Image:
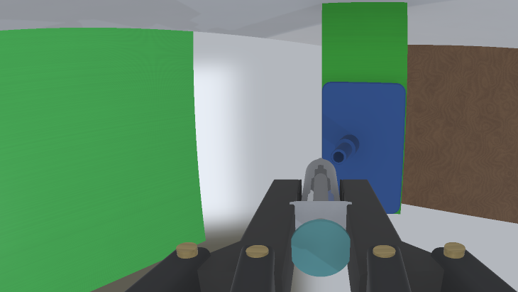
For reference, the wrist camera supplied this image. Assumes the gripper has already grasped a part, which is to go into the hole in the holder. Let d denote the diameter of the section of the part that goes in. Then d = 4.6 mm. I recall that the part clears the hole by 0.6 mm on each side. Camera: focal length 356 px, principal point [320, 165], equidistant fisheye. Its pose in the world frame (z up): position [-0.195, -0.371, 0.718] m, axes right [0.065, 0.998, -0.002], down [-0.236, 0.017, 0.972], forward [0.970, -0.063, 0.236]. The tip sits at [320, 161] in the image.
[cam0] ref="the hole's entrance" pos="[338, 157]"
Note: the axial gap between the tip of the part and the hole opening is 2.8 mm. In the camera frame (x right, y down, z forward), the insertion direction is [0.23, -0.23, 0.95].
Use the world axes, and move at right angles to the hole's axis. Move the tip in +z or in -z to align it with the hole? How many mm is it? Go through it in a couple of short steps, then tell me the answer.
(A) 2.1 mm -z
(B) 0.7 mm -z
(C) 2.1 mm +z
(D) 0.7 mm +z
Move right ≈ 8.7 mm, along [-0.16, 0.99, 0.00]
Move down in the image ≈ -2.1 mm, along [0.00, 0.00, 1.00]
z: 8.7 × 0.0 + -2.1 × 1.0 = -2.1 mm
Final answer: A
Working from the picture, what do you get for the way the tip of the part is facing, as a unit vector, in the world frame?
[1.00, -0.06, -0.02]
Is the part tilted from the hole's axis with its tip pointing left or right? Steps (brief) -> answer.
Tip at [320, 161]
50 mm back along its center line: [320, 193]
If it were straight, that would be at [290, 189]
The difference has a component of 28.9 px right
At about 2.54 px/mm, that's 28.9 / 2.54 = 11.4 mm
Its rear end leans asin(11.4 / 50) = 13° that way, so its tip points left
Final answer: Left
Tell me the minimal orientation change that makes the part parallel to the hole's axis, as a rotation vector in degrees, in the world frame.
[0, -1, 13]
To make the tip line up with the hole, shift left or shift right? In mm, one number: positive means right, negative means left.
+8.7
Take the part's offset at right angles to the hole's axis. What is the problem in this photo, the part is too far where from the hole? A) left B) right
A
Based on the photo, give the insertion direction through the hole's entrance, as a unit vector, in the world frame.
[0.99, 0.16, 0.00]
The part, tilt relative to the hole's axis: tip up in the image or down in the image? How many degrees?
Up, 1°
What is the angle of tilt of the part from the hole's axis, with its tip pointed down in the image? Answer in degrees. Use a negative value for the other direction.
-1
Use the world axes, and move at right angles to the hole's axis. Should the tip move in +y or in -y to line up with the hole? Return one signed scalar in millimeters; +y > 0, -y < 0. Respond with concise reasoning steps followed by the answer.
Move right ≈ 8.7 mm, along [-0.16, 0.99, 0.00]
Move down in the image ≈ -2.1 mm, along [0.00, 0.00, 1.00]
y: 8.7 × 0.99 + -2.1 × 0.0 = 8.6 mm
Final answer: +8.6
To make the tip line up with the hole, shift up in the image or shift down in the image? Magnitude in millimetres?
Up, 2.1 mm
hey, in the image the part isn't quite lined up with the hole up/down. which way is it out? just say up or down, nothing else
down
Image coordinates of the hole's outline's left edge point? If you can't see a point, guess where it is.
[333, 156]
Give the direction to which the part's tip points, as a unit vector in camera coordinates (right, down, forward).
[0.00, -0.25, 0.97]
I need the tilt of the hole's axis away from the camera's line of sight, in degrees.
16°
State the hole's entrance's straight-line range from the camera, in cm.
18.3 cm
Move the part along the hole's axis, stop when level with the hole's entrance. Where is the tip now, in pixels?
[321, 160]
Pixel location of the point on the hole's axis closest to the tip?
[337, 158]
